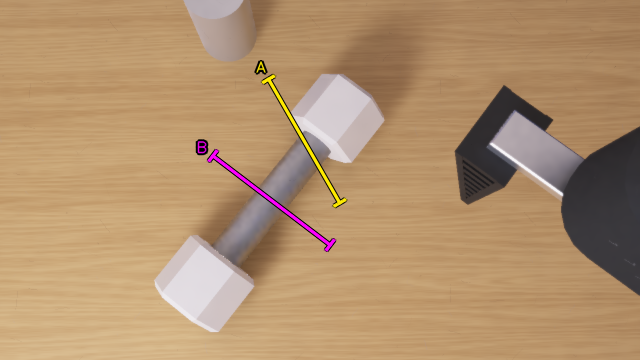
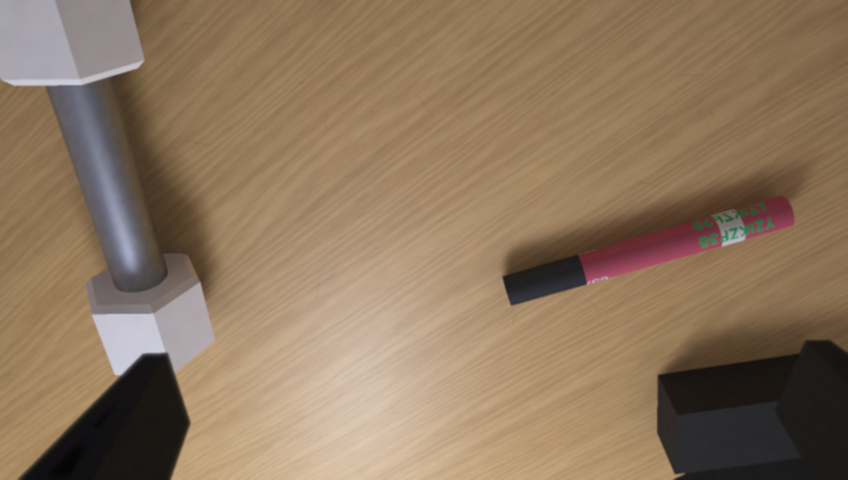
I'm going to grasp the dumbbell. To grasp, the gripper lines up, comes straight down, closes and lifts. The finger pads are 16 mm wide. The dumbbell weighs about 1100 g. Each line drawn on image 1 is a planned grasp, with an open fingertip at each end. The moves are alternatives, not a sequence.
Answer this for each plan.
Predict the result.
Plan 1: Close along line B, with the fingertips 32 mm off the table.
It slips out of the fingers as they lift.
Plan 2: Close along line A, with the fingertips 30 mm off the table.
It slips out of the fingers as they lift.
